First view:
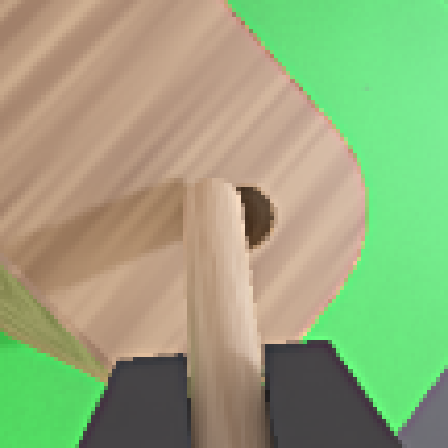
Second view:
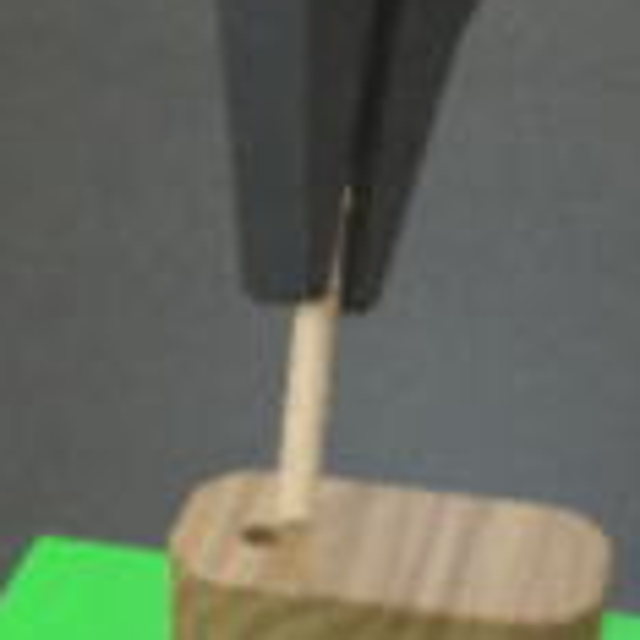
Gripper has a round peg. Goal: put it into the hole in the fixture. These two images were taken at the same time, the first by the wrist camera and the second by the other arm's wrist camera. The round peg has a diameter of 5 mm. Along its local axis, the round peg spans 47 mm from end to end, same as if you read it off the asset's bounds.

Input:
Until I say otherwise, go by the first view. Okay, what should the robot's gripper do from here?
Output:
Tilt the round peg's back end 26° up in the image and 19° away from the camera, pivoting on its tip. Shift the round peg 0.6 mm down in the image and 4.3 mm away from the camera. Then slide it straight in.
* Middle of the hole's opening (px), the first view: (246, 217)
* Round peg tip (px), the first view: (211, 205)
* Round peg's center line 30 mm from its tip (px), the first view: (229, 416)
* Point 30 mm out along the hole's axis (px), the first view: (444, 248)
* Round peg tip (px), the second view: (294, 520)
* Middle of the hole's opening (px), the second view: (262, 535)
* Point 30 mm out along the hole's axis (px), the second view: (265, 327)
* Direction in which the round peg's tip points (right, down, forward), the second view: [-0.11, 0.99, -0.07]
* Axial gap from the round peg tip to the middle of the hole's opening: 1.7 mm
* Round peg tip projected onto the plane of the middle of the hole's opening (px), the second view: (294, 531)
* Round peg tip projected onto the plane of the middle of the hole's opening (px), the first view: (203, 203)
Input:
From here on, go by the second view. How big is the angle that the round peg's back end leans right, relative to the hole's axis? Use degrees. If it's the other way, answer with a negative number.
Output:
5
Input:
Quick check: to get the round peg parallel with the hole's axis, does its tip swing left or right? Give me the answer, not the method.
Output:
Right
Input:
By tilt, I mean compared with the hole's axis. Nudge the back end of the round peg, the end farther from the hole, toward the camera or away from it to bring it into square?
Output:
Toward the camera
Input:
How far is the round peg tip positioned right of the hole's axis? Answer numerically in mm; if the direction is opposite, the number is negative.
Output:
4.1
